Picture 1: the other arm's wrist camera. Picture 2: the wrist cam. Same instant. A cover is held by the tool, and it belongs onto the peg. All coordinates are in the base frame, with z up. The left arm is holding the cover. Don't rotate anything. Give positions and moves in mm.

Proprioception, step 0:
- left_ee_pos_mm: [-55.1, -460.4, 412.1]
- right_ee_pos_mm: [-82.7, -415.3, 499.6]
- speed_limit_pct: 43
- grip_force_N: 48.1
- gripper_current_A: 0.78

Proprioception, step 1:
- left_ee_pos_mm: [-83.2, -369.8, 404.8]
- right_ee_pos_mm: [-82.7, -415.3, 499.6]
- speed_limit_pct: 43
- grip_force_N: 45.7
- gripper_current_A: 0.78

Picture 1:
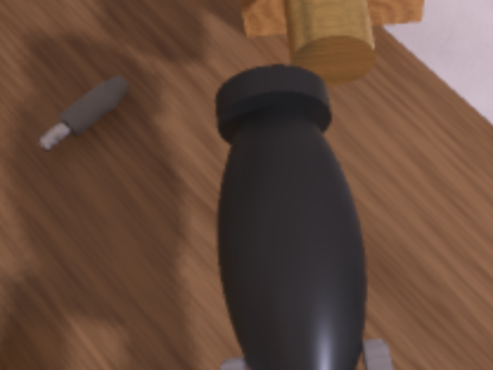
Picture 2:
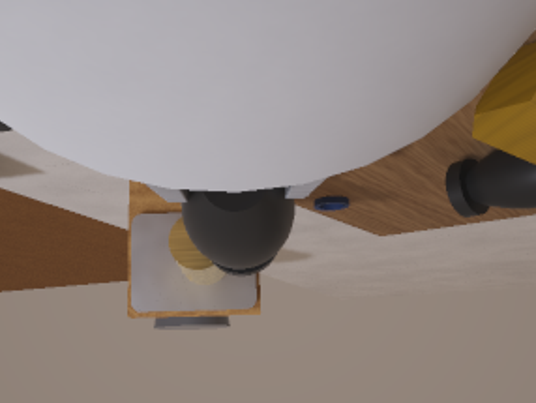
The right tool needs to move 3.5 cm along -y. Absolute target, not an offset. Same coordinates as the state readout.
[-82.7, -450.3, 499.6]
